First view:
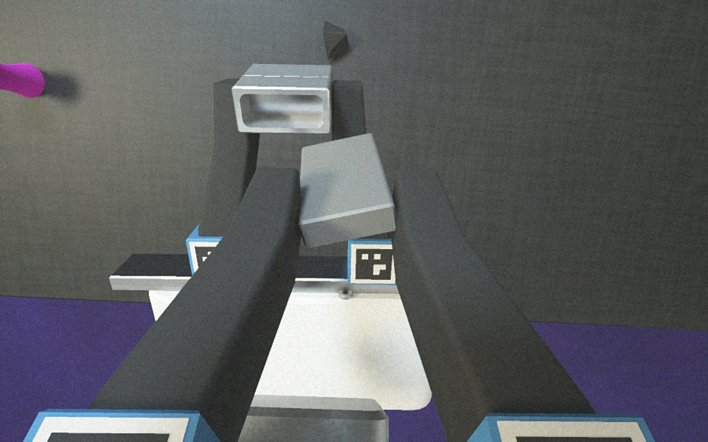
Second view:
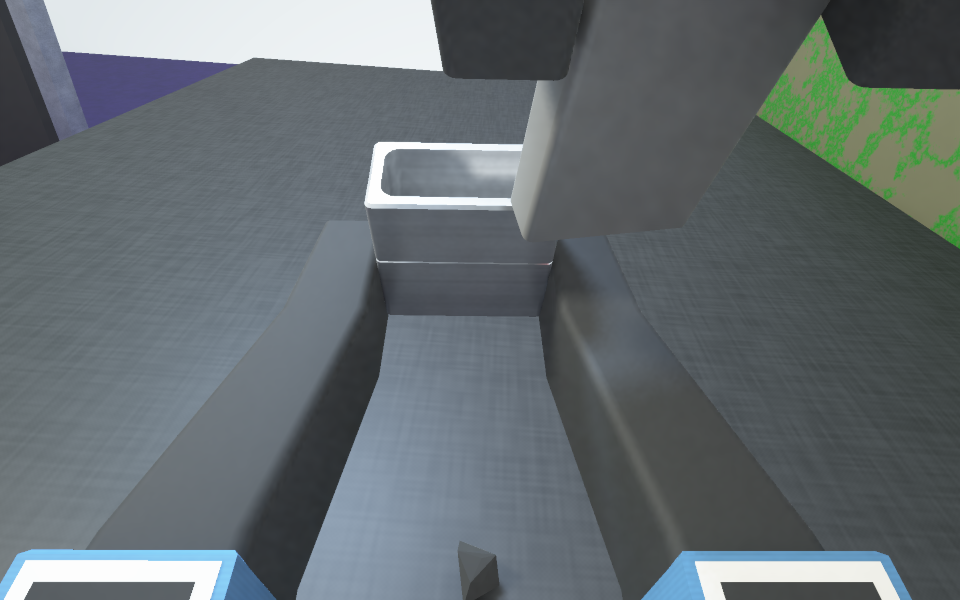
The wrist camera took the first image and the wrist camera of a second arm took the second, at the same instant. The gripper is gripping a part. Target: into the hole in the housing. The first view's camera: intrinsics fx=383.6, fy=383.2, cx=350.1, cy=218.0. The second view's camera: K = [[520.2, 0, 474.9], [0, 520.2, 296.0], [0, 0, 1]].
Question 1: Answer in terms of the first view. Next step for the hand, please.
Tilt the part's tail end 5 degrees left, pivoting on its tip. Roll it 12 degrees clockwise, as seen from its tail end. Shift the part 1.65 cm left and 0.57 cm to the near side. Then push it straight in.
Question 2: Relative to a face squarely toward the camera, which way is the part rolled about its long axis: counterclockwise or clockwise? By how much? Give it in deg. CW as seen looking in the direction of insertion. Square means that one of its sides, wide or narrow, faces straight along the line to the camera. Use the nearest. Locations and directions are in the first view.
5 degrees counterclockwise
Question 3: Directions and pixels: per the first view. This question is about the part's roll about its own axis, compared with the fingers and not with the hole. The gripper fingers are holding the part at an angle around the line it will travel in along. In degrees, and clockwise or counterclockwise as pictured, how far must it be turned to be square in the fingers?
12 degrees, clockwise
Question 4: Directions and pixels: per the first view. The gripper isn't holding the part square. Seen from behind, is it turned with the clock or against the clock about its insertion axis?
It's turned against the clock.
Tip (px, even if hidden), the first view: [339, 151]
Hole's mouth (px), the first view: [282, 111]
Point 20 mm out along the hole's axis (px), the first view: [268, 143]
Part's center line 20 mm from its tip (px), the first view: [344, 191]
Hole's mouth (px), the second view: [465, 172]
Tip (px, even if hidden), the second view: [596, 214]
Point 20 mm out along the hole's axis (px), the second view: [468, 9]
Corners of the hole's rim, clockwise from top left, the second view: [385, 148], [545, 151], [551, 199], [378, 196]
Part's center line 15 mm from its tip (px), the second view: [647, 97]
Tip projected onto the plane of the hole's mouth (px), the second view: [591, 230]
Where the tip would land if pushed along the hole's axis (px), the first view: [339, 146]
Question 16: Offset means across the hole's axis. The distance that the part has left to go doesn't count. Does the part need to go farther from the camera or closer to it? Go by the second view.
Farther from the camera, by 7.0 mm.
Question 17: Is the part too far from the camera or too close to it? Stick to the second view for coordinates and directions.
Too close to the camera, by 7.0 mm.
